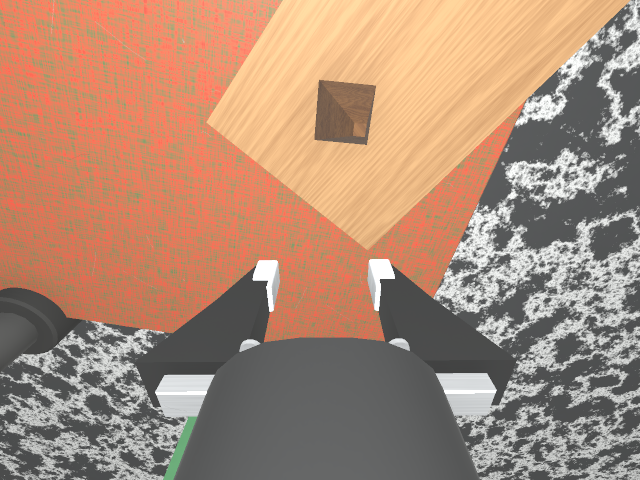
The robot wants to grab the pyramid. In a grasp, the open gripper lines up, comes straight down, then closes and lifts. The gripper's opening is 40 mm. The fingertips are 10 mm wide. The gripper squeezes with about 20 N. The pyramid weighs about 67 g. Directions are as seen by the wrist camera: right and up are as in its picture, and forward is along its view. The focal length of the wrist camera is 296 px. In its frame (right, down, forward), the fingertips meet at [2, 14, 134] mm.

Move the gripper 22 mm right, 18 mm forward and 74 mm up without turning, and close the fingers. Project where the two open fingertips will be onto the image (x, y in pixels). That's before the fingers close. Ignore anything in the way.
[327, 123] and [406, 122]

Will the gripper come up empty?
Yes.

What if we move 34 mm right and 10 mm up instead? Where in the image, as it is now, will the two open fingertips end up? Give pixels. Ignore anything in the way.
[353, 249] and [442, 248]

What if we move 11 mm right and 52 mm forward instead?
[308, 262] and [372, 262]

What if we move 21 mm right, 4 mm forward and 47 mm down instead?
[325, 371] and [411, 370]

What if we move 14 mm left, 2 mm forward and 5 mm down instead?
[249, 281] and [337, 280]

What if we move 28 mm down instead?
[279, 332] and [368, 332]

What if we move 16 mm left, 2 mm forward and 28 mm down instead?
[245, 331] and [332, 330]

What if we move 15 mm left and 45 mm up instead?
[245, 172] and [334, 171]

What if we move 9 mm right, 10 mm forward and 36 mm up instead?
[300, 195] and [383, 194]
